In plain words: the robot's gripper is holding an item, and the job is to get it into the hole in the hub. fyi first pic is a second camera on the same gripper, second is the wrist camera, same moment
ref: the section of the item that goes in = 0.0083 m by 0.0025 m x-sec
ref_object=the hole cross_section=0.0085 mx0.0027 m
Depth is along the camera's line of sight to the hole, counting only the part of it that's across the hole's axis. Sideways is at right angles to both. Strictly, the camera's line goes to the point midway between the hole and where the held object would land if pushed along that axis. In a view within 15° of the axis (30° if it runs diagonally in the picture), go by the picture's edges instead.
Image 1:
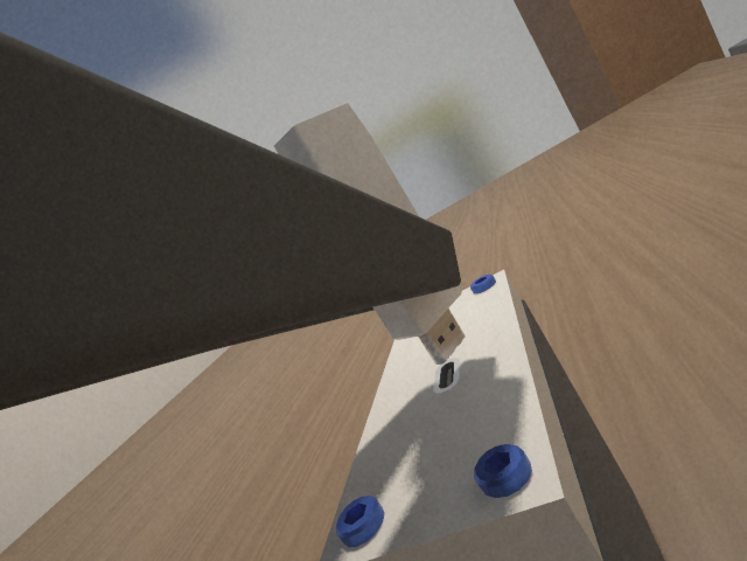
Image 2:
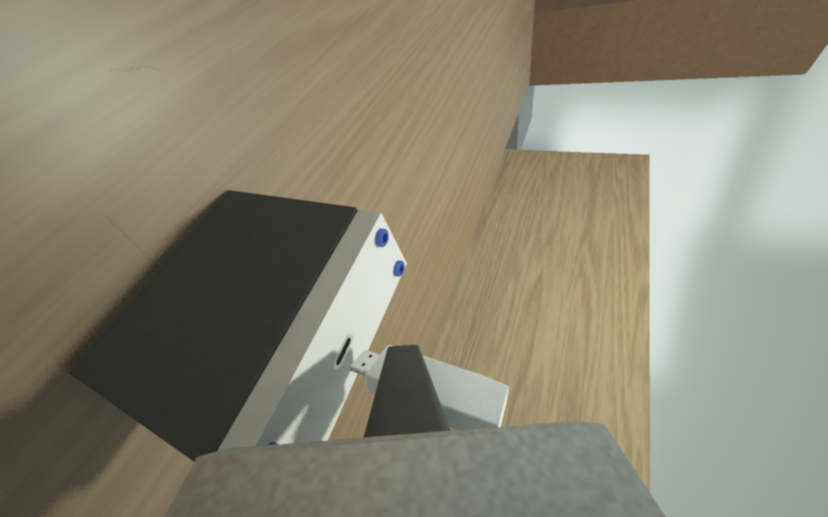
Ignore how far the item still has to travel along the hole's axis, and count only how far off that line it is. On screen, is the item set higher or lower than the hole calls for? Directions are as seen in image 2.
lower

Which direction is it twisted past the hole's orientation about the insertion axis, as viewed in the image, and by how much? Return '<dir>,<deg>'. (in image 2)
clockwise,32

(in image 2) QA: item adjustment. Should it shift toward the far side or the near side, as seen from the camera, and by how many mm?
Near side, 3 mm
